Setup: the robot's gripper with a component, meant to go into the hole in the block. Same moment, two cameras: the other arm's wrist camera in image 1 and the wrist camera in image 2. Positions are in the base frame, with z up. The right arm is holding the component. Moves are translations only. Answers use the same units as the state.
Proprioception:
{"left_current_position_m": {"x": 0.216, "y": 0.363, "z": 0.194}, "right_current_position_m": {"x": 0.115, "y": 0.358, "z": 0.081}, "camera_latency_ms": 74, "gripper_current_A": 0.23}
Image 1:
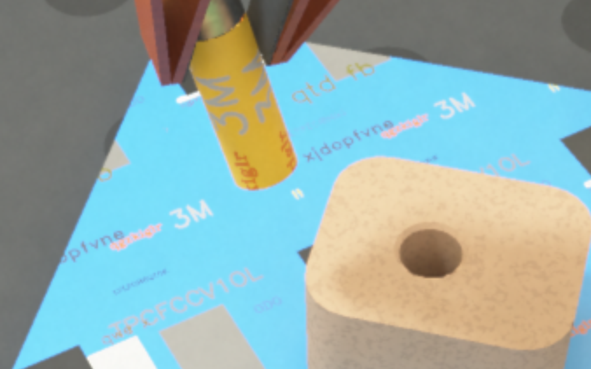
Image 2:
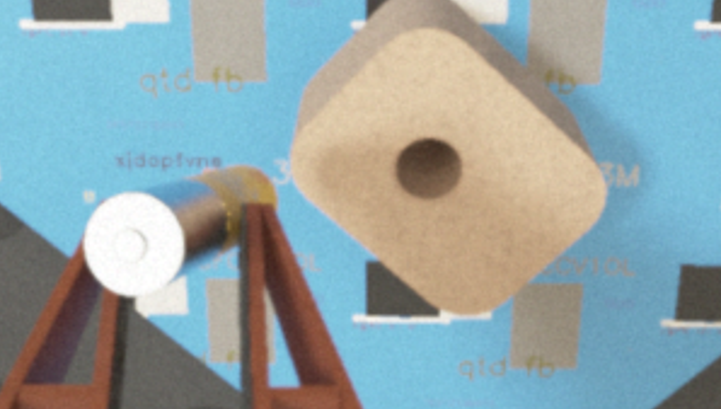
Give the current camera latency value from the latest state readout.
74 ms

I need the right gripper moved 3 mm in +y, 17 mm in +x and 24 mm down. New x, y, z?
{"x": 0.132, "y": 0.361, "z": 0.057}
